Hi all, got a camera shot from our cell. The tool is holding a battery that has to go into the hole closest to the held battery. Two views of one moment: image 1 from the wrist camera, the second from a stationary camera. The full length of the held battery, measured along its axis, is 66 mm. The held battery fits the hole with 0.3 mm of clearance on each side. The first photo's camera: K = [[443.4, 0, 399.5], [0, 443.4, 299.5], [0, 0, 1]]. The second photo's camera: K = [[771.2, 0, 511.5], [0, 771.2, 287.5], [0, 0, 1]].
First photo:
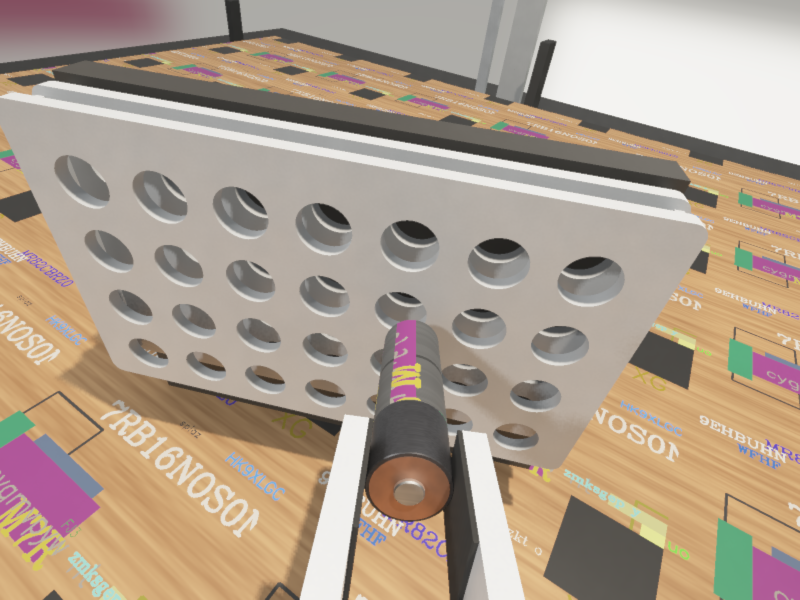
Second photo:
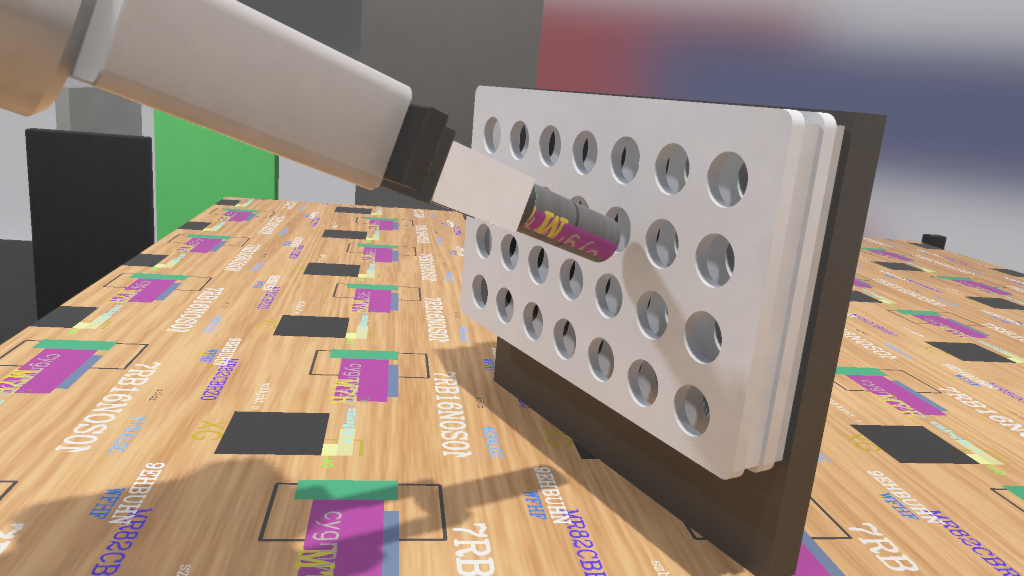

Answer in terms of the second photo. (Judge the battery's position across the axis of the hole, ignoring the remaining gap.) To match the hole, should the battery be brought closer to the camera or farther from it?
Farther
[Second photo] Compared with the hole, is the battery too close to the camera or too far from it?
Too close
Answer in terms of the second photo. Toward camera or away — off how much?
6 mm toward the camera.
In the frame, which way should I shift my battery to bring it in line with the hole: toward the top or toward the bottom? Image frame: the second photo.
top
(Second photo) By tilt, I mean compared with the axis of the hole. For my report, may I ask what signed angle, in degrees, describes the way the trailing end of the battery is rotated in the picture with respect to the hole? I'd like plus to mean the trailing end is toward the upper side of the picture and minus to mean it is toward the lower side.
+17°
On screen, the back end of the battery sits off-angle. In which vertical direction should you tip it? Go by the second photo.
Down
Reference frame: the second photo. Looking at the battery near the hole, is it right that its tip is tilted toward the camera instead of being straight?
No
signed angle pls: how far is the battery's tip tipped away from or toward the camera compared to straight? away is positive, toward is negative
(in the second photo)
+11°
